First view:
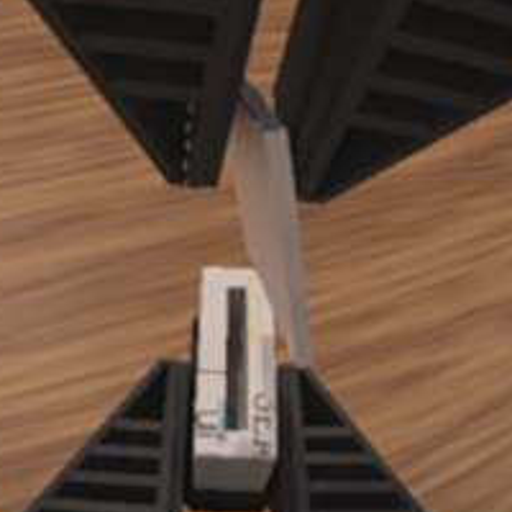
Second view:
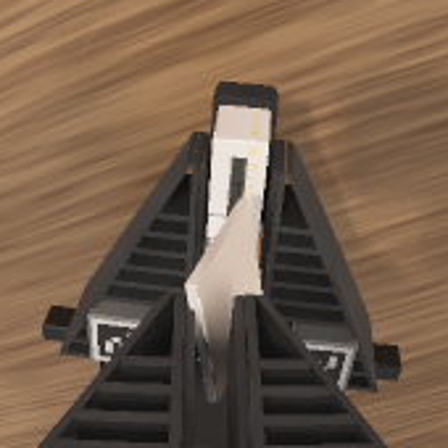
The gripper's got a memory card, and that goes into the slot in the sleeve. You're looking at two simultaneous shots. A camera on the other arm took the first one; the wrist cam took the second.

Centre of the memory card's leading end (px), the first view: (277, 303)
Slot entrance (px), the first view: (236, 353)
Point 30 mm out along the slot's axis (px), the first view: (253, 216)
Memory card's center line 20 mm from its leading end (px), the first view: (257, 177)
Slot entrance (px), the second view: (235, 205)
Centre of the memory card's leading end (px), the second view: (252, 252)
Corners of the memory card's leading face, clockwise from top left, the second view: (239, 198), (249, 198), (263, 302), (253, 302)
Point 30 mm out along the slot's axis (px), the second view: (221, 306)
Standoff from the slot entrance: 14 mm
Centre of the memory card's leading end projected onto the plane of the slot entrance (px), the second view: (255, 209)
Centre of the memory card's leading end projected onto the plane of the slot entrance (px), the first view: (266, 357)
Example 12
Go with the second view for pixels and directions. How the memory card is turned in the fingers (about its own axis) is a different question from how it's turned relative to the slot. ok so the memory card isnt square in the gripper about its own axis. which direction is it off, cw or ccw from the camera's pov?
ccw
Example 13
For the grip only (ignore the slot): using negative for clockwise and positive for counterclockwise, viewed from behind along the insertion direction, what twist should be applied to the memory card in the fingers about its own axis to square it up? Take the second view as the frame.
-12°
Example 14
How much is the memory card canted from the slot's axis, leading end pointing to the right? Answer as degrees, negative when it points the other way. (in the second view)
12
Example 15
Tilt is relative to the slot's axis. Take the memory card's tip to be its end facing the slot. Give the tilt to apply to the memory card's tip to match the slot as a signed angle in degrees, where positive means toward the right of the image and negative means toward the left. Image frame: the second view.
-12°
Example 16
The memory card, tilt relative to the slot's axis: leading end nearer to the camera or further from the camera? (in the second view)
Further
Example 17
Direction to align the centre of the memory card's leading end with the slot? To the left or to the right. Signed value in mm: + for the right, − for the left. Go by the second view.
-5
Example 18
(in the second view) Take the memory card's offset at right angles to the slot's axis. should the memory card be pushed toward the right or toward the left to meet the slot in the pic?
toward the left
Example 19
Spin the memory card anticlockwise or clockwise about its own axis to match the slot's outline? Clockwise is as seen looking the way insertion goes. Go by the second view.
Clockwise
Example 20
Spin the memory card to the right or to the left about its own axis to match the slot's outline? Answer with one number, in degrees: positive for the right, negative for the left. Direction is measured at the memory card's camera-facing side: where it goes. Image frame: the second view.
14
